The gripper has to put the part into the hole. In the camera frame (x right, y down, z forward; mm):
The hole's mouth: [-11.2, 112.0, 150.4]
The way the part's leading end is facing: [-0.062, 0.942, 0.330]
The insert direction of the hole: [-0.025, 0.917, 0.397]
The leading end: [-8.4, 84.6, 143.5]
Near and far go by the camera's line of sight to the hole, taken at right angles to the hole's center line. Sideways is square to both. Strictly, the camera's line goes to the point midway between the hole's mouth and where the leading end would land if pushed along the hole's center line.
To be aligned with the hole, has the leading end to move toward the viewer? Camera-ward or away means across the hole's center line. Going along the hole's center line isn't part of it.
Yes
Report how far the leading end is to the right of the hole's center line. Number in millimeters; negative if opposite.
2
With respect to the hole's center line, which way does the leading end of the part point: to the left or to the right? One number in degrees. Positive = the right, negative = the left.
-2
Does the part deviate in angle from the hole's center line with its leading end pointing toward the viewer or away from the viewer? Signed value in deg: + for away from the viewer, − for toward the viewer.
-4
